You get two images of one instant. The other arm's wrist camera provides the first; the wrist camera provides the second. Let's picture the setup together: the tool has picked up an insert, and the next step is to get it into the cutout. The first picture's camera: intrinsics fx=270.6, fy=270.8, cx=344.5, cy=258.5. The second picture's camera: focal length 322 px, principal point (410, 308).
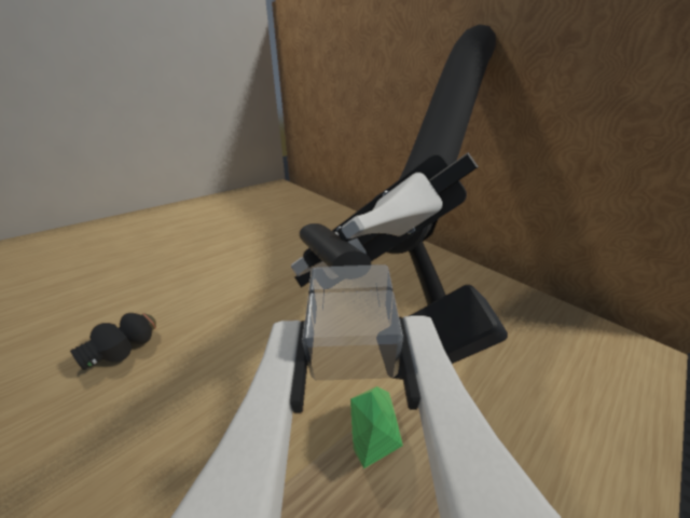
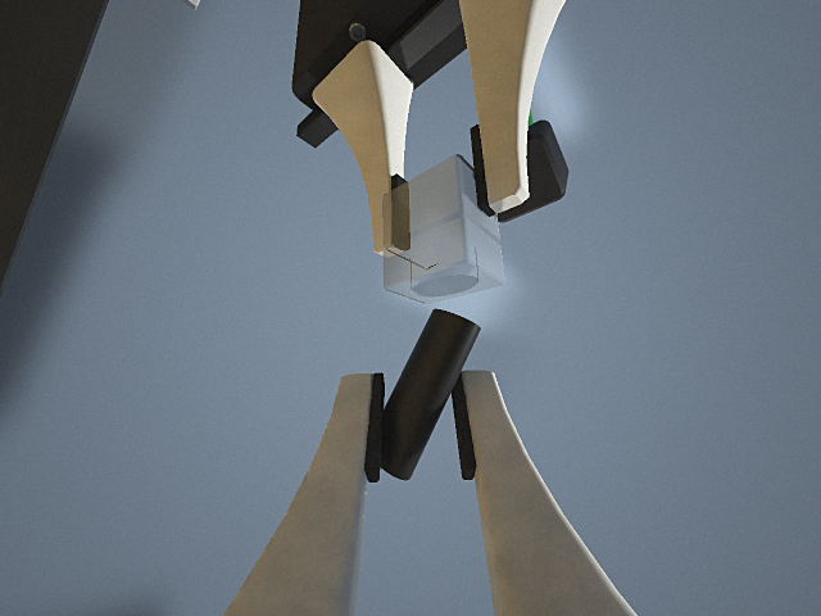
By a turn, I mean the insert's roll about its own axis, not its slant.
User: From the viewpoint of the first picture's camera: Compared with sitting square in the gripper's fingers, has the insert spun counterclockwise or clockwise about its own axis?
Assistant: Counterclockwise

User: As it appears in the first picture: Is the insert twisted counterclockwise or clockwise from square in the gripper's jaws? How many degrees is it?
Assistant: Counterclockwise, 27°

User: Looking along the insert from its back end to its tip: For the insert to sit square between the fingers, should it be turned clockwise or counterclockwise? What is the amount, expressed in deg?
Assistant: Counterclockwise, 27°

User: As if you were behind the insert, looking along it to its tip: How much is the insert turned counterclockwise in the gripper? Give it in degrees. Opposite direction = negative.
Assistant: -27
